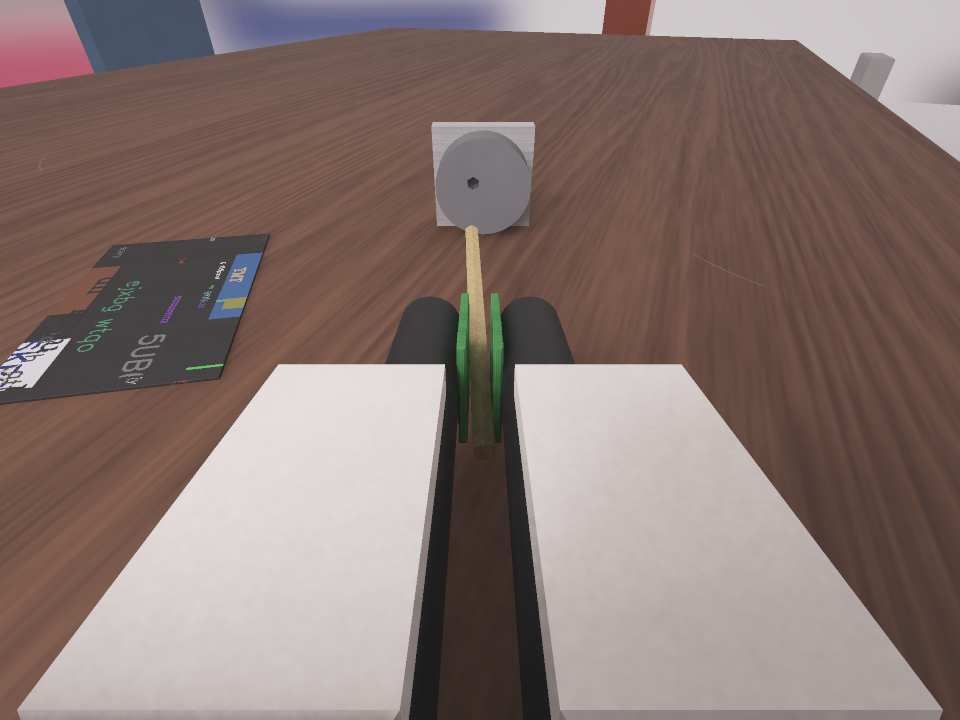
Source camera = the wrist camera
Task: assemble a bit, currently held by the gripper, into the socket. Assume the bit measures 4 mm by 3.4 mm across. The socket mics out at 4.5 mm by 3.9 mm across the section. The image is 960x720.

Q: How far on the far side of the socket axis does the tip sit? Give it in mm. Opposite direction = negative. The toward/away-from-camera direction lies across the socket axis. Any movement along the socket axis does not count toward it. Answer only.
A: -0.1

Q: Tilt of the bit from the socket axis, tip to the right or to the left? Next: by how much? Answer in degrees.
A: 2° left

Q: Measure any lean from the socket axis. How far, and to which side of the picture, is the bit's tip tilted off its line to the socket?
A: 2° to the left
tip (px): [471, 231]
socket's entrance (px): [473, 183]
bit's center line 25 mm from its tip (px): [473, 273]
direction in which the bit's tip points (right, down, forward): [-0.04, -0.62, 0.79]
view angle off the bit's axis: 23°
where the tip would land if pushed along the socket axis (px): [473, 183]
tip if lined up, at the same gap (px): [471, 231]
